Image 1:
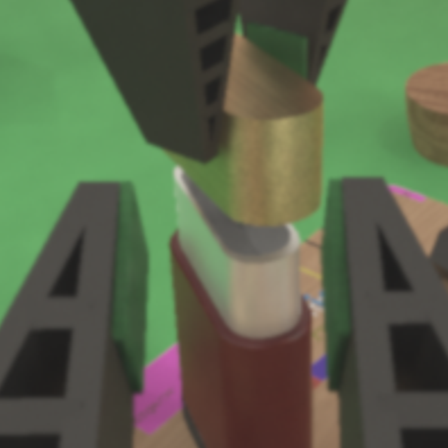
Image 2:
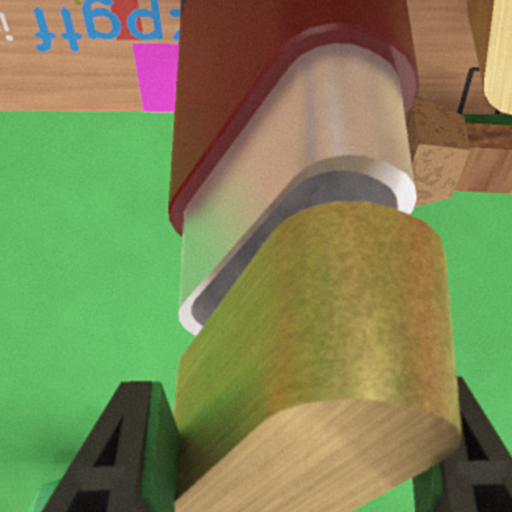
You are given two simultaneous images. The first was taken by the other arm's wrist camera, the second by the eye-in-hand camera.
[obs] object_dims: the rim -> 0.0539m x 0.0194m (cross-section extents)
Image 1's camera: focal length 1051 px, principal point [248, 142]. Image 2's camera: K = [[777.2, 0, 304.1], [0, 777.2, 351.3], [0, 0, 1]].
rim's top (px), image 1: [233, 203]
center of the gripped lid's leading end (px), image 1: [235, 169]
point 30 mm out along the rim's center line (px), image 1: [228, 99]
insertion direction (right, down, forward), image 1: [0.03, 0.87, 0.50]
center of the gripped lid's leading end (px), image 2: [296, 319]
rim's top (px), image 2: [285, 265]
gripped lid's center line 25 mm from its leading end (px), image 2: [291, 476]
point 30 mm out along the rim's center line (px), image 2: [290, 436]
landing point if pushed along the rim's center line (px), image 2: [293, 257]
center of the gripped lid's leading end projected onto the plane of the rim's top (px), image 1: [237, 208]
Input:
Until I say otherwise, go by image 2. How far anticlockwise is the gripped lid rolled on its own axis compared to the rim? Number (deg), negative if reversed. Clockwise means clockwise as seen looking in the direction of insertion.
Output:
6
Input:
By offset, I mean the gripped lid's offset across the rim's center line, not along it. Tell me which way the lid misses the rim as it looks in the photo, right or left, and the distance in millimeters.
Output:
Right, 1.4 millimeters
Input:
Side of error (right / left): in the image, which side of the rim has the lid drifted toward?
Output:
Right
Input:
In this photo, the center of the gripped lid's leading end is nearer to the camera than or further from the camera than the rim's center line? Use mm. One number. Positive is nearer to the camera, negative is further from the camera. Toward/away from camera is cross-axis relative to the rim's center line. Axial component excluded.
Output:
2.1
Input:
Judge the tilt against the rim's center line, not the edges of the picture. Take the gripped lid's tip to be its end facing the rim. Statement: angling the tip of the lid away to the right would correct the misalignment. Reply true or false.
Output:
false
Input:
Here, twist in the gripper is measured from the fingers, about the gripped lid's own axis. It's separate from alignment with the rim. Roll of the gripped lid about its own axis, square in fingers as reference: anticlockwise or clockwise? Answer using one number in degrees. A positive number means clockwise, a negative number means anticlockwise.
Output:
27
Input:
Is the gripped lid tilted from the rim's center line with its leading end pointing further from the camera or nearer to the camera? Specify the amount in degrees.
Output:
nearer, 1 degree
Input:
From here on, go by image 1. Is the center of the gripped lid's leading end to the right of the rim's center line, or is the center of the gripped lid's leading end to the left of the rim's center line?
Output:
right
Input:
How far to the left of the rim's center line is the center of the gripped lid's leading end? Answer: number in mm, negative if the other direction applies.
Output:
-0.9
